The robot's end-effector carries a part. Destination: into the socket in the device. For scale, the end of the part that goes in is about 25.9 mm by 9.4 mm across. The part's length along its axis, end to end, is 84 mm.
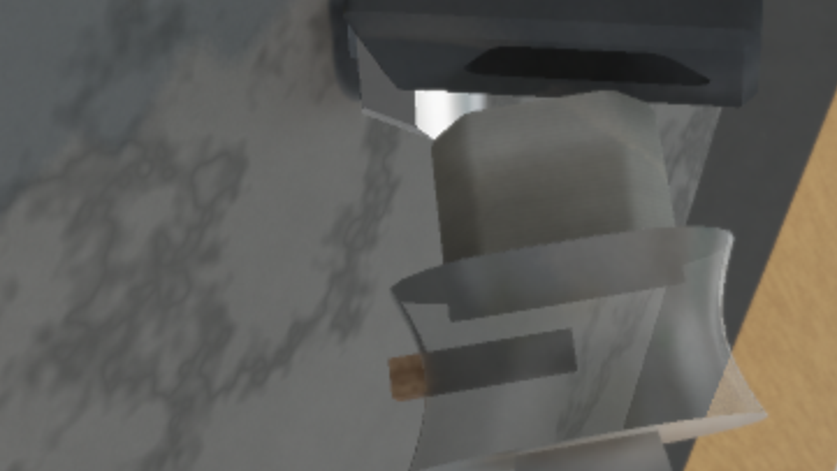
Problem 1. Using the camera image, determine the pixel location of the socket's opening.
(583, 65)
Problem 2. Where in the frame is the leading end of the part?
(540, 111)
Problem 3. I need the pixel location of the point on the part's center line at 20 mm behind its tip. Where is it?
(566, 293)
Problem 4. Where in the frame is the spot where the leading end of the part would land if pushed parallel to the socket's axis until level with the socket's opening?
(545, 61)
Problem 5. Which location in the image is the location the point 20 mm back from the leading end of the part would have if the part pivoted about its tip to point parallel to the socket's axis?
(523, 296)
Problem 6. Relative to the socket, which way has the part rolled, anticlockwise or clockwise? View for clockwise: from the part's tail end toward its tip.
clockwise
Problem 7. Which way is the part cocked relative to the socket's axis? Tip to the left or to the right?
left
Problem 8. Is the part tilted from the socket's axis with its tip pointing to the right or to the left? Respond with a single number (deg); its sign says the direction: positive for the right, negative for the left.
-13
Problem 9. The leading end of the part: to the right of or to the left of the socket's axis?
left
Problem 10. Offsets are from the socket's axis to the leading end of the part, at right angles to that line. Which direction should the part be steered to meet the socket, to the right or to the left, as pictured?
It should be steered to the right.
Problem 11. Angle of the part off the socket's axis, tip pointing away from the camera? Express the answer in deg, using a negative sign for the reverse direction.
2
